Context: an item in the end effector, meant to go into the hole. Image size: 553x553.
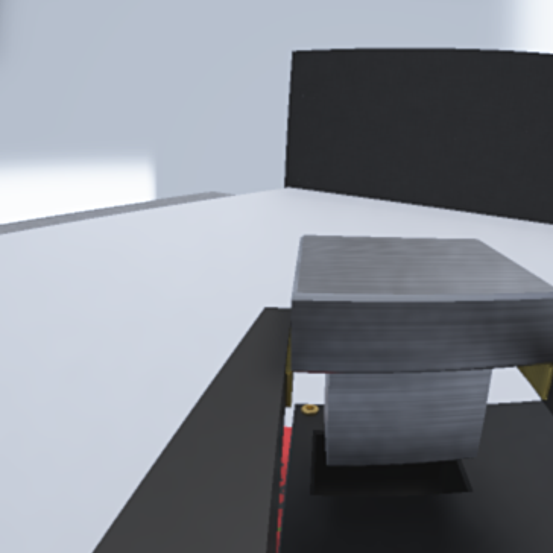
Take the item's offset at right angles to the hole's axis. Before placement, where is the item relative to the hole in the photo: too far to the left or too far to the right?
It's too far to the right.
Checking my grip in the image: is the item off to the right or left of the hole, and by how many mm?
Right, 1.5 mm
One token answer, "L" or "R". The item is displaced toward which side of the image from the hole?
R
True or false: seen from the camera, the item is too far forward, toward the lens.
True
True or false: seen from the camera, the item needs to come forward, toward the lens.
False
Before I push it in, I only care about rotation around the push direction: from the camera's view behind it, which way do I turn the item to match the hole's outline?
Clockwise
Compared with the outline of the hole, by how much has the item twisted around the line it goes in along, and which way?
Anticlockwise, 2°.
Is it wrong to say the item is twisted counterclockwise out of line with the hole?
No
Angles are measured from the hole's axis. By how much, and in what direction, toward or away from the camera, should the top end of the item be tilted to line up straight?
2° toward the camera
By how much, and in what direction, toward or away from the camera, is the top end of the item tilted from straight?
2° away from the camera
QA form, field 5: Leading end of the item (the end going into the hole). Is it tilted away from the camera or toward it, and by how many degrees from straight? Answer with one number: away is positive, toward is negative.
-2°
